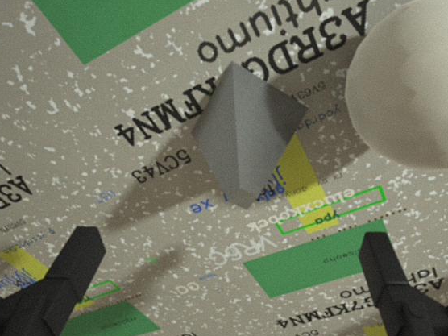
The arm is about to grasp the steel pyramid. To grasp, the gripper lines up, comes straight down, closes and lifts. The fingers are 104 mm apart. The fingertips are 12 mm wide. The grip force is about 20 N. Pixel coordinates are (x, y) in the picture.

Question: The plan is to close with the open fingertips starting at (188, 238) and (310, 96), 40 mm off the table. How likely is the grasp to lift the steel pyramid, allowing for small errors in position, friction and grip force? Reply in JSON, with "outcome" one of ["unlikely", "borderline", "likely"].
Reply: {"outcome": "borderline"}
